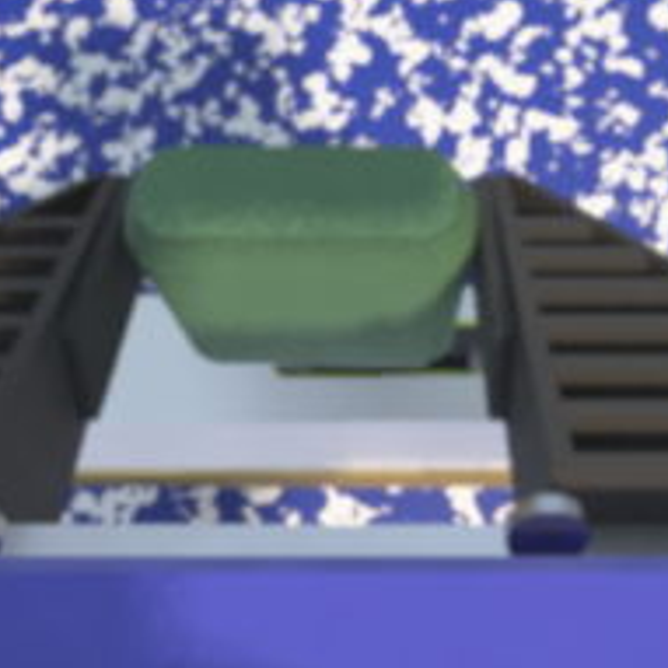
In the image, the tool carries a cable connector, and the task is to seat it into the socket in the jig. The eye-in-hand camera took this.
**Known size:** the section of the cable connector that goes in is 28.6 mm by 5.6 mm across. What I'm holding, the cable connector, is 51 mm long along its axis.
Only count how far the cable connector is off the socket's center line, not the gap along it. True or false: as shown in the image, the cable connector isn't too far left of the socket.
False
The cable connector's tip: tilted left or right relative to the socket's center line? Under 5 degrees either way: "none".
left
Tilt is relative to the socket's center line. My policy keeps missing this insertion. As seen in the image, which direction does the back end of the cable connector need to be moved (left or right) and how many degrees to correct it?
Left, 10.0 degrees
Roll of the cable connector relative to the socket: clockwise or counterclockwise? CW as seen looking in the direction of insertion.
counterclockwise
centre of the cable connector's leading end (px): (325, 346)
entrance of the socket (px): (379, 349)
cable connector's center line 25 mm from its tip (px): (314, 285)
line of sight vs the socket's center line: 18.4 degrees
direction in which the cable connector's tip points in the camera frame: [0.00, 0.38, 0.93]
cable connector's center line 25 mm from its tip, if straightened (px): (275, 286)
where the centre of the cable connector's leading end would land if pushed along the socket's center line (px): (332, 354)
